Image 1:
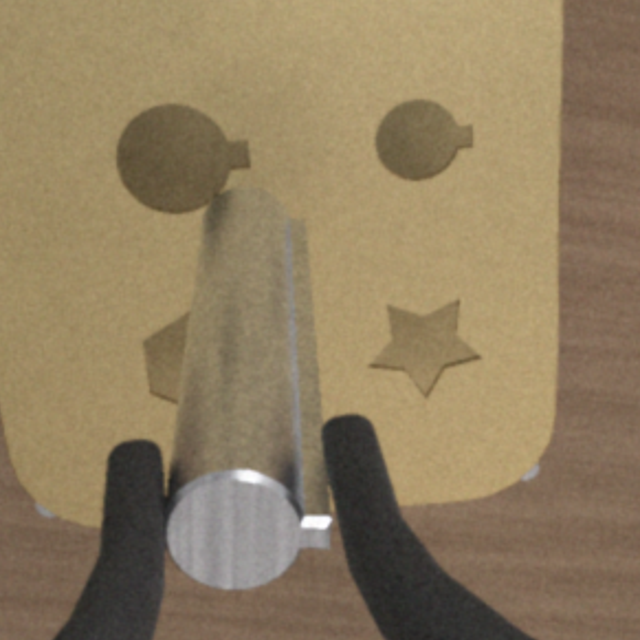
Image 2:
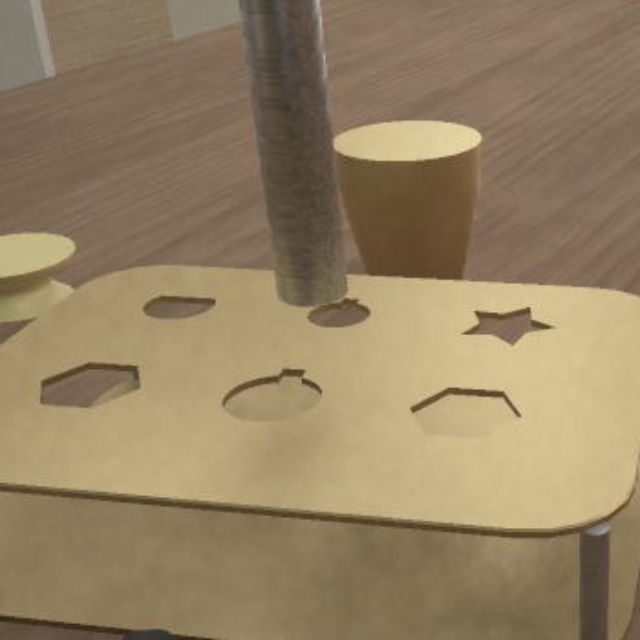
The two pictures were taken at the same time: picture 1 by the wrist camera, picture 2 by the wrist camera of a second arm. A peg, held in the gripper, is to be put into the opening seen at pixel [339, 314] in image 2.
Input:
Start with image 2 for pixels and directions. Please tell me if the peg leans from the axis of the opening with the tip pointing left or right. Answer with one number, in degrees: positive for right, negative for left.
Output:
0

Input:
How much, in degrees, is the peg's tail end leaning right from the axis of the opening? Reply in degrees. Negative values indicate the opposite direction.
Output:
0

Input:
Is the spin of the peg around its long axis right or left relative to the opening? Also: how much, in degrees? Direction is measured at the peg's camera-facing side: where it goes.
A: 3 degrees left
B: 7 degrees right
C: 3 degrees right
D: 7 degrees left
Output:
D

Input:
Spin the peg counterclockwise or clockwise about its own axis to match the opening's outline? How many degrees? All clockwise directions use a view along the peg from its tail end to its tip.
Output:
Counterclockwise, 7 degrees

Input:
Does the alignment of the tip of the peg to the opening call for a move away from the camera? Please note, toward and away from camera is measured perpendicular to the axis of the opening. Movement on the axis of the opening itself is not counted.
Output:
Yes

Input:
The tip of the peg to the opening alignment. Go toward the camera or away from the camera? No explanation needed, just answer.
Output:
Away
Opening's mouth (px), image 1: (417, 140)
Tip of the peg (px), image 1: (246, 226)
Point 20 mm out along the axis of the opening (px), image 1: (433, 180)
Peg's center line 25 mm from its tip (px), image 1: (243, 295)
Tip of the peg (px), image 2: (313, 294)
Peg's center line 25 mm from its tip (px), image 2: (298, 171)
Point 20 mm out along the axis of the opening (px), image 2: (330, 231)
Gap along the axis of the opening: 17.4 mm
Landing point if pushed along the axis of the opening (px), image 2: (322, 373)
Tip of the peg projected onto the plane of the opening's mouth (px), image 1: (247, 188)

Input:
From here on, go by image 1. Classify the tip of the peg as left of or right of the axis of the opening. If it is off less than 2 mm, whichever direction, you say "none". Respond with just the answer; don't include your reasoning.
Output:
Left

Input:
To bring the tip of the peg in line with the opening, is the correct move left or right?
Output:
Right
